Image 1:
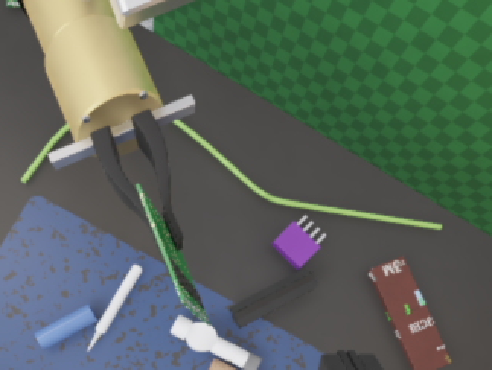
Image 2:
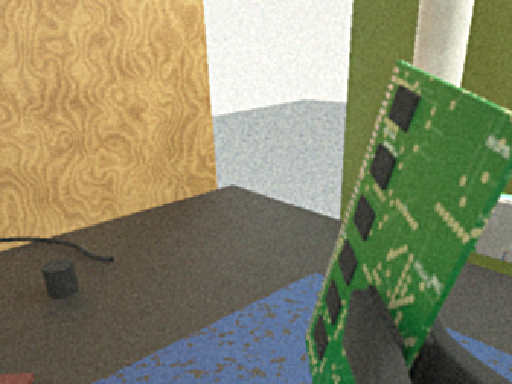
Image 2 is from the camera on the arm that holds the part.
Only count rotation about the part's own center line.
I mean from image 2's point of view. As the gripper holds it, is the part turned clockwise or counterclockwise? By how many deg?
clockwise, 9 deg
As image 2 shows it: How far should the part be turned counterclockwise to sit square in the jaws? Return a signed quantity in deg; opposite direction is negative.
9
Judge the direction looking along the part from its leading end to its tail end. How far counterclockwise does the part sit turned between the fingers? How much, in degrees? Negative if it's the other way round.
9
